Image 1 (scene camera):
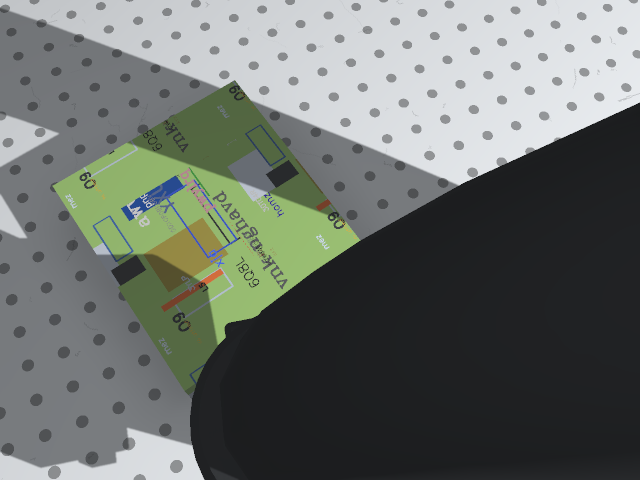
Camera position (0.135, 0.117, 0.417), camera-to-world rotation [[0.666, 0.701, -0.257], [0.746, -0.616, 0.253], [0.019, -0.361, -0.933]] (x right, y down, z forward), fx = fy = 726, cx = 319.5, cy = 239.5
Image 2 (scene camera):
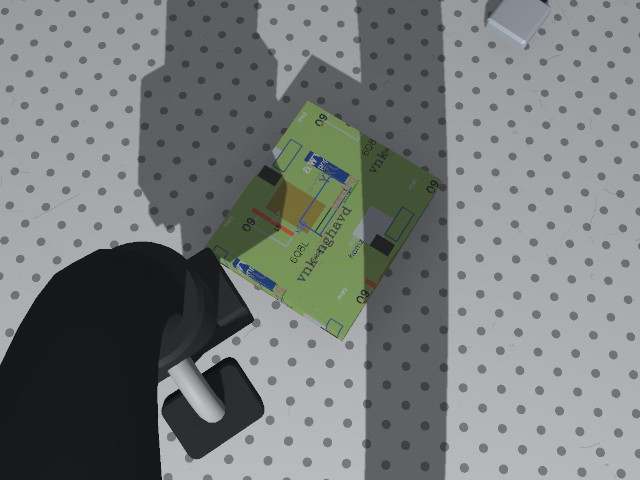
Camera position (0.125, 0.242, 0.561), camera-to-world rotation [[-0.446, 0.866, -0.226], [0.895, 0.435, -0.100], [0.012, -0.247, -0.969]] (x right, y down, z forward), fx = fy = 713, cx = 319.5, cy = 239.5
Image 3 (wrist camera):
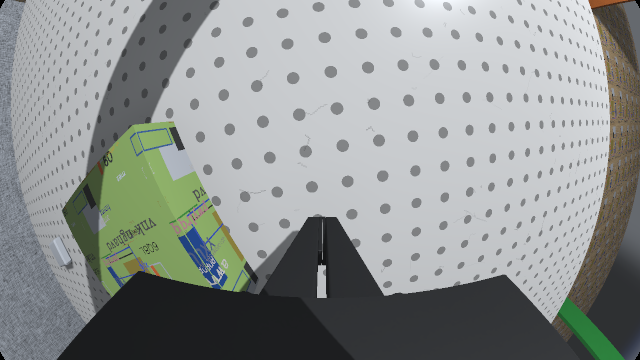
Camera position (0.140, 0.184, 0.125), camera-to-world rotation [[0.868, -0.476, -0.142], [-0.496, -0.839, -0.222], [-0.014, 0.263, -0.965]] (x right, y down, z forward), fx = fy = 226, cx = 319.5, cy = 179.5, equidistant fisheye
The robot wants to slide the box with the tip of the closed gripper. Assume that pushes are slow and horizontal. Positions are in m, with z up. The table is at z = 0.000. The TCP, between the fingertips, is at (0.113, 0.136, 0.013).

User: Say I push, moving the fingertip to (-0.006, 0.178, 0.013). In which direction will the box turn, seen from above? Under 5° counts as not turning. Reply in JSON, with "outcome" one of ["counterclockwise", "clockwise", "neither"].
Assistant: {"outcome": "neither"}
